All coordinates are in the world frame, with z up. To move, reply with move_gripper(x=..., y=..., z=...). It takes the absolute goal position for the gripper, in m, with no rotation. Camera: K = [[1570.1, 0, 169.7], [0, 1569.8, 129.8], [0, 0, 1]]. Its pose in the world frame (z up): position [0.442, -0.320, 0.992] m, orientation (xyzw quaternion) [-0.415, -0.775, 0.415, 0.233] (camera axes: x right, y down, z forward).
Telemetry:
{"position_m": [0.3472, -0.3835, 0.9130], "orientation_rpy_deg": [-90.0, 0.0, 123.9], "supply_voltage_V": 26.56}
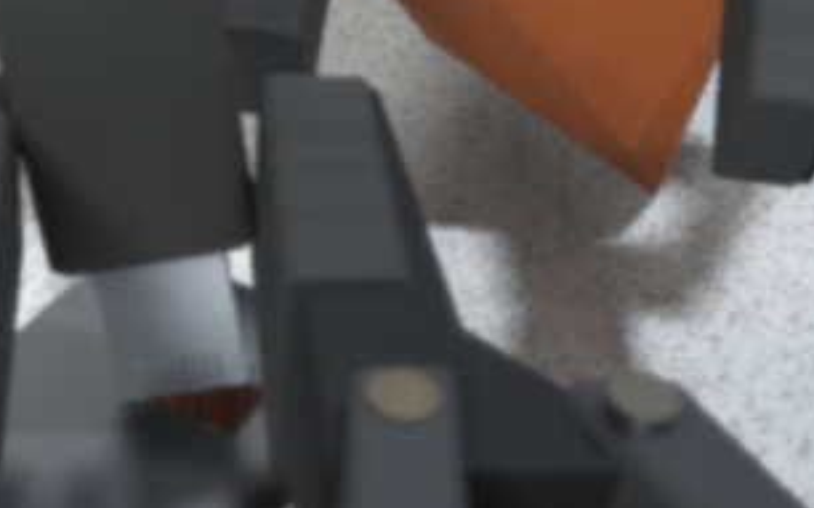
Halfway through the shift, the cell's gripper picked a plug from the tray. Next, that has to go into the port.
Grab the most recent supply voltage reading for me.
26.56 V
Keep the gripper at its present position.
move_gripper(x=0.3472, y=-0.3835, z=0.9130)
